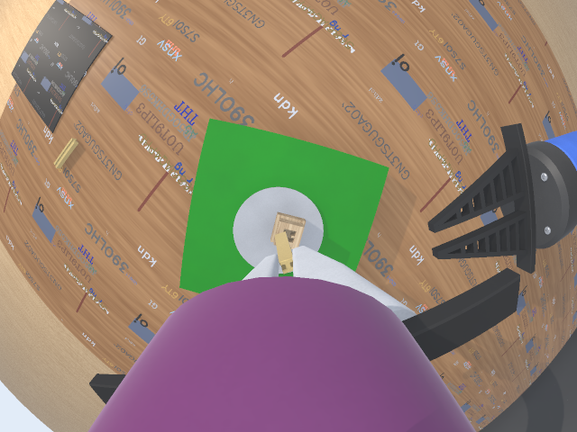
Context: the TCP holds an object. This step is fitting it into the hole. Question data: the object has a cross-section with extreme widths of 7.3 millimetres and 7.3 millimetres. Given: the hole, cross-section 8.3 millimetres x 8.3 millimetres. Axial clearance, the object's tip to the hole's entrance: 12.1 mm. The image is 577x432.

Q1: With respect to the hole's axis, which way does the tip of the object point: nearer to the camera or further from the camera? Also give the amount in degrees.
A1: Nearer, 3 deg

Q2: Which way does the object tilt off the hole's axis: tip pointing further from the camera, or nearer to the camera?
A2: Nearer

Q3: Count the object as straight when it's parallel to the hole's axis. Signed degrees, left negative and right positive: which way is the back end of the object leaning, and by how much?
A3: +3°

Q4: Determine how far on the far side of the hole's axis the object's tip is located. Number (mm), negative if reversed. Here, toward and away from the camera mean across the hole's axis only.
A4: -3.3

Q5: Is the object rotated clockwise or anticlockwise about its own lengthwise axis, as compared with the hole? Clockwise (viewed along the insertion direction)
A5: Anticlockwise

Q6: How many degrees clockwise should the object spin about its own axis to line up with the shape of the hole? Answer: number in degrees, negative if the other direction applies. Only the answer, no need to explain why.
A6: 33

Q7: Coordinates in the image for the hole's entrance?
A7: [288, 236]

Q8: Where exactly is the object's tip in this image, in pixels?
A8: [281, 237]

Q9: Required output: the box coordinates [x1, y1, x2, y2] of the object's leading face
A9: [274, 231, 288, 244]

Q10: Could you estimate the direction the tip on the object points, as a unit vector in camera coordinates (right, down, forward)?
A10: [-0.11, -0.27, 0.96]

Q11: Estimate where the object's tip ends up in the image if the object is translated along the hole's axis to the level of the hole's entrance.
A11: [281, 232]

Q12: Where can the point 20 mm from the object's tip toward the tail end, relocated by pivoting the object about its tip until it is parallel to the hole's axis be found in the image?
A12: [282, 248]
